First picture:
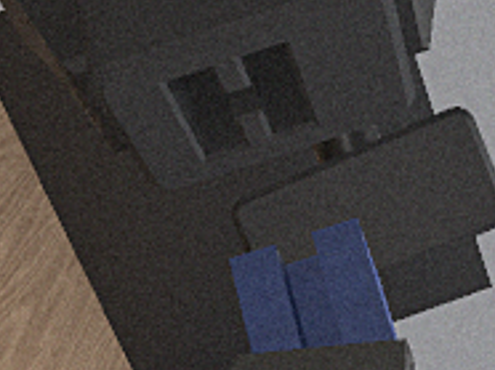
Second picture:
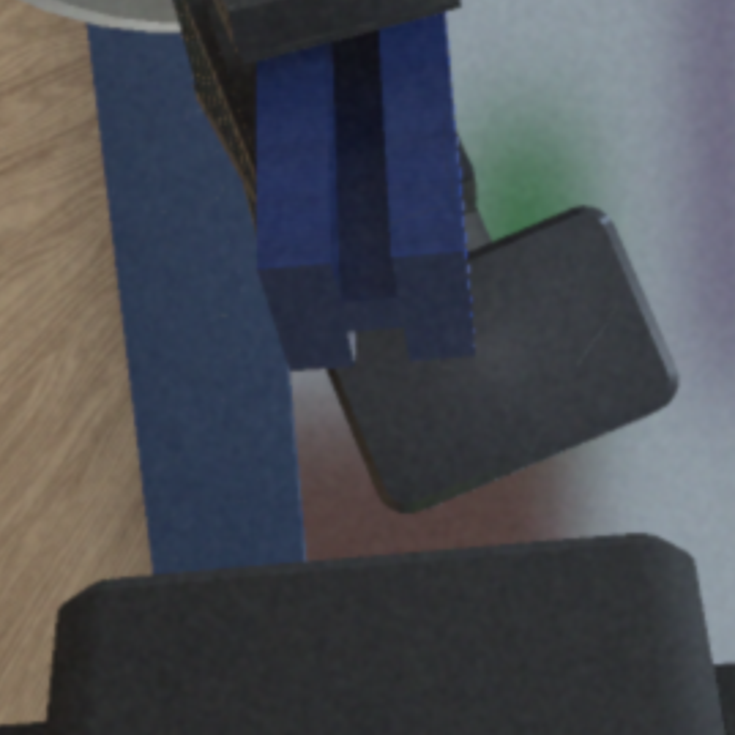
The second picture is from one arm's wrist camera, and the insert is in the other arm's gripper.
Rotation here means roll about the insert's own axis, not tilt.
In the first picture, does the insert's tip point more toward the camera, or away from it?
away

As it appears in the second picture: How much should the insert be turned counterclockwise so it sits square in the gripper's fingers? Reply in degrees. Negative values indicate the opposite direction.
0
